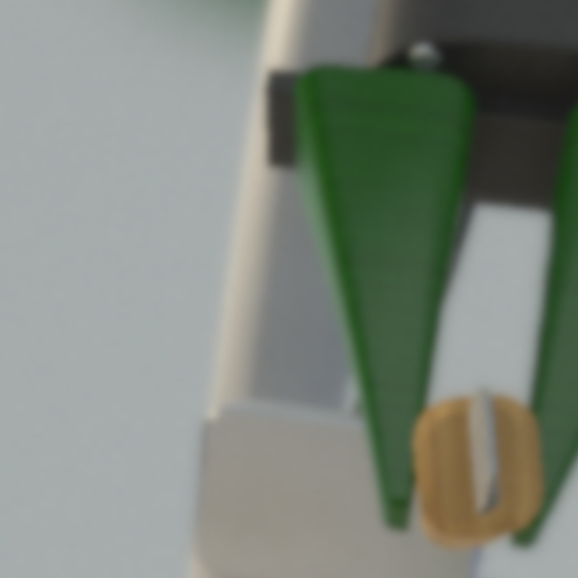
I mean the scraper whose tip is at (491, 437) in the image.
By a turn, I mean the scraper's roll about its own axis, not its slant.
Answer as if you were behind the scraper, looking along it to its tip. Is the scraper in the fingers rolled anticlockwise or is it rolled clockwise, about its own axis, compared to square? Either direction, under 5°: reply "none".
Clockwise
